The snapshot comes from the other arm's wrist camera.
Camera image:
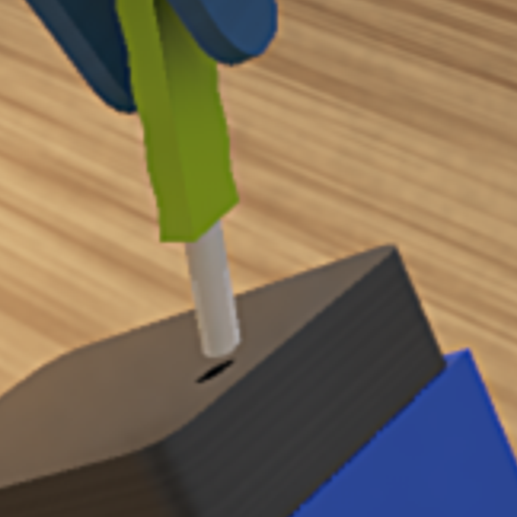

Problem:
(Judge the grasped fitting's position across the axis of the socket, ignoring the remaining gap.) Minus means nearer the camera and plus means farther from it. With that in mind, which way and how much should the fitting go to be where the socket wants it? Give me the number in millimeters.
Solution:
+10 mm
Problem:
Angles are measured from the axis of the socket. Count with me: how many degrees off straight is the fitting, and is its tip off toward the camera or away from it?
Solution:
14 degrees, away from the camera.
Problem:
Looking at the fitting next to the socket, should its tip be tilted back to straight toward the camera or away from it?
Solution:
Its tip should be tilted back toward the camera.
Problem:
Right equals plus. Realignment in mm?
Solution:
-2 mm
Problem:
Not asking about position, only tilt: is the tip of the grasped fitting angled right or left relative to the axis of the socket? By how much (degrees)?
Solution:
left, 15°
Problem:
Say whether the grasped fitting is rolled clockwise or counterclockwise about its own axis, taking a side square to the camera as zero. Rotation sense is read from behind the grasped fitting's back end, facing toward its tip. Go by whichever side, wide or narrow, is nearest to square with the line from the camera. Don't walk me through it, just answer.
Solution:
clockwise
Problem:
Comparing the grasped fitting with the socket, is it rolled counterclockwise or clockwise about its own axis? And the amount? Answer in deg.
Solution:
Unclear from this view: probably between 3° counterclockwise and 34° counterclockwise. I'd look again from closer, or from another side.
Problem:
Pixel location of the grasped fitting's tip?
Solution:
(221, 346)
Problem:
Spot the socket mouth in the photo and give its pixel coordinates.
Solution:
(215, 371)
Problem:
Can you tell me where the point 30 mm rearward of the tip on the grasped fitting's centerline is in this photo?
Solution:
(170, 42)
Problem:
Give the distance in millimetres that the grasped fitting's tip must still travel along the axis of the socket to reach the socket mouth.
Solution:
4 mm
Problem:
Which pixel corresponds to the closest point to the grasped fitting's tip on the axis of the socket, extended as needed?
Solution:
(199, 338)
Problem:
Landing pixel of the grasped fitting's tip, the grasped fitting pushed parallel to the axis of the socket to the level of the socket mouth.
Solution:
(238, 381)
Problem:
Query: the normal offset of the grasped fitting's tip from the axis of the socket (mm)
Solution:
10 mm
